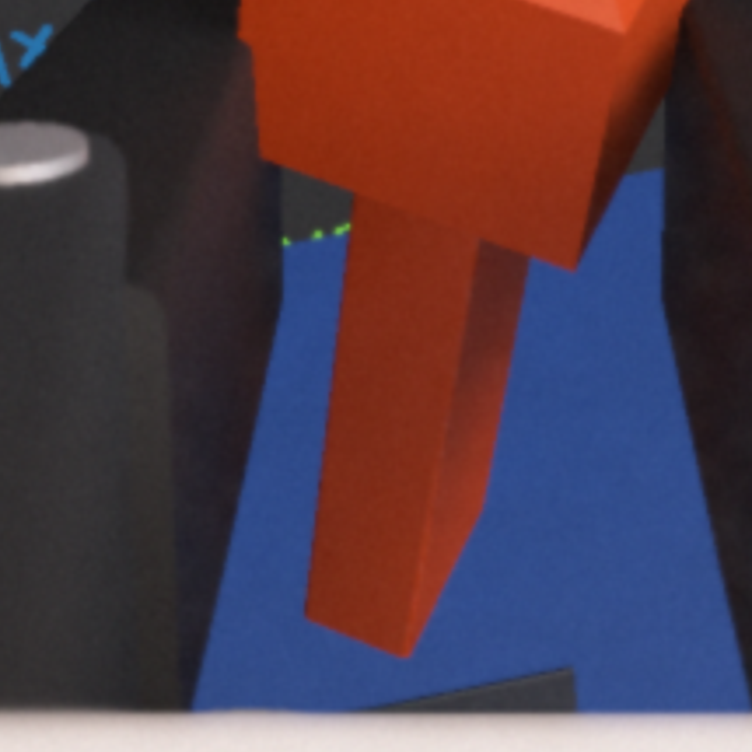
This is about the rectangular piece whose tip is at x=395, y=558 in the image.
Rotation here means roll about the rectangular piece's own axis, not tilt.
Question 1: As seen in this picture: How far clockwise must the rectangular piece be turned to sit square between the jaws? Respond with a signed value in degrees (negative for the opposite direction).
-21
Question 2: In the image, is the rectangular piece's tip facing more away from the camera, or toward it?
Away
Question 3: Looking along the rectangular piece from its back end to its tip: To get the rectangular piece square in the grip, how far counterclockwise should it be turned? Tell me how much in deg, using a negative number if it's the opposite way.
+21
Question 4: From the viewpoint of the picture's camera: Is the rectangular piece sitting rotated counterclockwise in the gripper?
No
